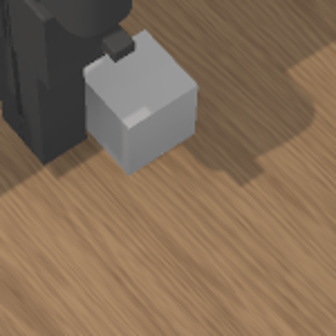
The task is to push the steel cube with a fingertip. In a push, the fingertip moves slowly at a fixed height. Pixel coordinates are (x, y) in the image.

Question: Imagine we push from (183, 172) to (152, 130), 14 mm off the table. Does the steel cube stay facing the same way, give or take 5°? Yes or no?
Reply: Yes
